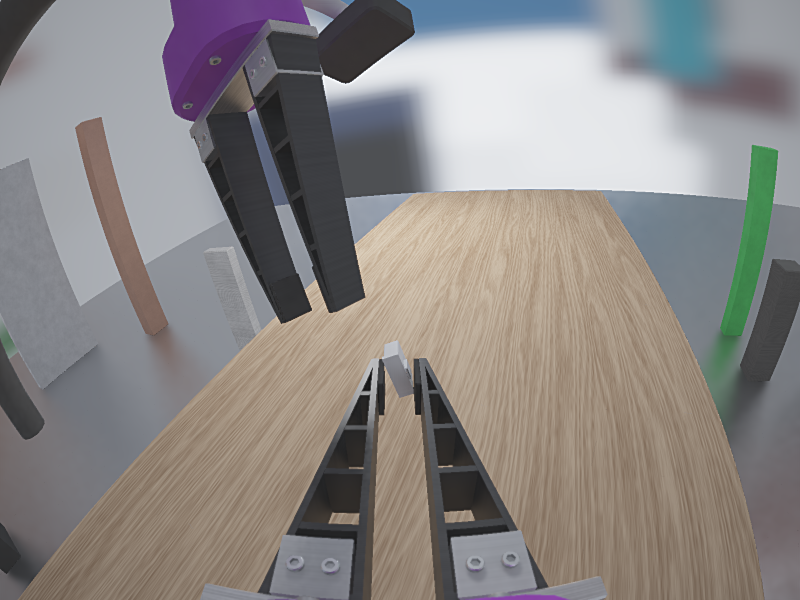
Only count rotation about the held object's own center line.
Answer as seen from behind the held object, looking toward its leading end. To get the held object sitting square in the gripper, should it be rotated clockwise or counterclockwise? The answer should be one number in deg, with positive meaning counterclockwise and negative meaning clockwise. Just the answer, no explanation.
-19

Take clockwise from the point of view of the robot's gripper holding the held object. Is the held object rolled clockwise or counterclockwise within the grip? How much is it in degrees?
19° counterclockwise

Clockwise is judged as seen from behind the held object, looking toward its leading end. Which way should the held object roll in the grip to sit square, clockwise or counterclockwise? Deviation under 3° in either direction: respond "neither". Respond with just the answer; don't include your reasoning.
clockwise
